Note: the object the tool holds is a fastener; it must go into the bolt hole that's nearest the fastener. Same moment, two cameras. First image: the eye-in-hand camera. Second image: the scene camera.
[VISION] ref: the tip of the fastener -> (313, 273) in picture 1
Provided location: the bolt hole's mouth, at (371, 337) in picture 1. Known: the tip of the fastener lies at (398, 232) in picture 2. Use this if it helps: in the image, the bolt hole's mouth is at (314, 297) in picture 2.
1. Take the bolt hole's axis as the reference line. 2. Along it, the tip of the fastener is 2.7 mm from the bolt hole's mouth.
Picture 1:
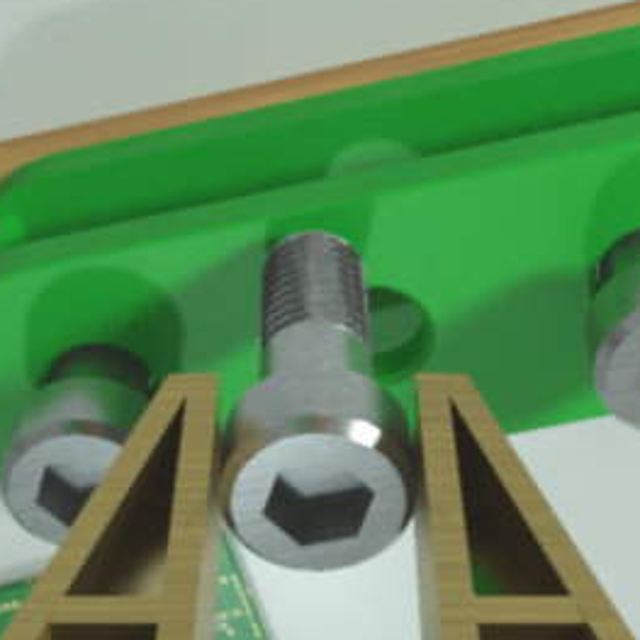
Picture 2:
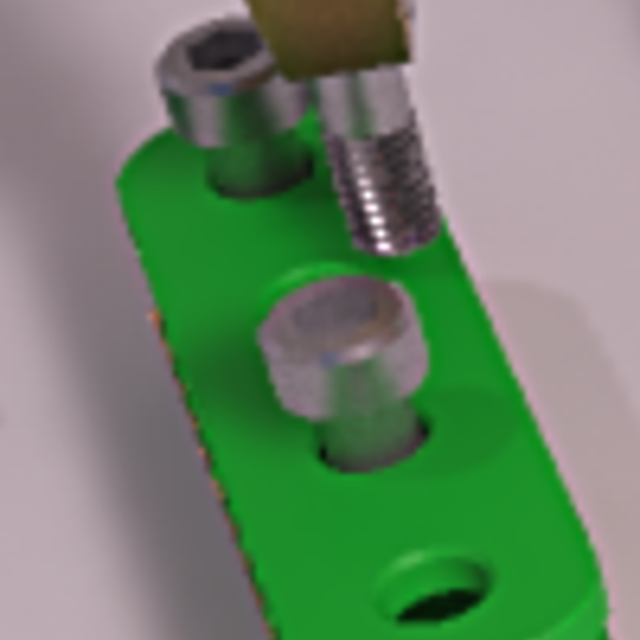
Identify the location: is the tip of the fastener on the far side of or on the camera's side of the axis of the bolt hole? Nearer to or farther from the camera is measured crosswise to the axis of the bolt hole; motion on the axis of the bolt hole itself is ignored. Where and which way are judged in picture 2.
far side
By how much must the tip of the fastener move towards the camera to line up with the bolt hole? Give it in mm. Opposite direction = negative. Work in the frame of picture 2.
4
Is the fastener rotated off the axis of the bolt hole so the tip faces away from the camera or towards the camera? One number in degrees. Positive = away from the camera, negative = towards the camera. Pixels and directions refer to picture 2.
1
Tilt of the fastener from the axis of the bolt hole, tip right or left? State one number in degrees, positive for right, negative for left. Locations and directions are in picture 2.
-1
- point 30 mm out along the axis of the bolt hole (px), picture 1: (383, 549)
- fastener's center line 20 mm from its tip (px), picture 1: (316, 402)
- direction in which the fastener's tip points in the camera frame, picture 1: [-0.01, -0.45, 0.90]
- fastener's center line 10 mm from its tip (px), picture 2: (376, 153)
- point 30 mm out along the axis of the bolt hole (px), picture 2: (239, 53)
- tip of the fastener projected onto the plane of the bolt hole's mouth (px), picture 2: (404, 253)
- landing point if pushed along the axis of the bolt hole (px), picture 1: (313, 257)
